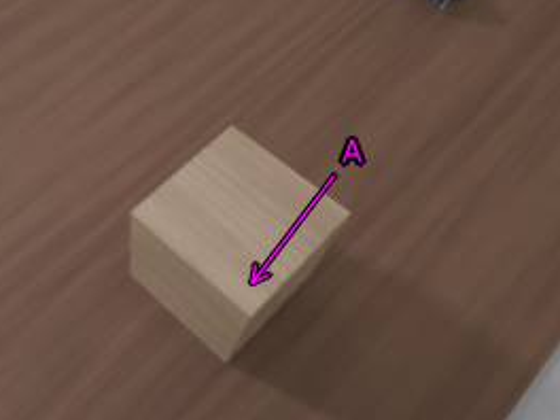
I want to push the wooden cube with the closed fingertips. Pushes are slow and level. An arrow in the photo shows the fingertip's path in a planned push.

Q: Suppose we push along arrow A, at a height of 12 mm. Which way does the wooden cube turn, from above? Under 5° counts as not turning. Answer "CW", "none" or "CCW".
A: CW

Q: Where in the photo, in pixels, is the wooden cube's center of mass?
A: (228, 246)

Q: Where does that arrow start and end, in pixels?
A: From (334, 175) to (252, 283)
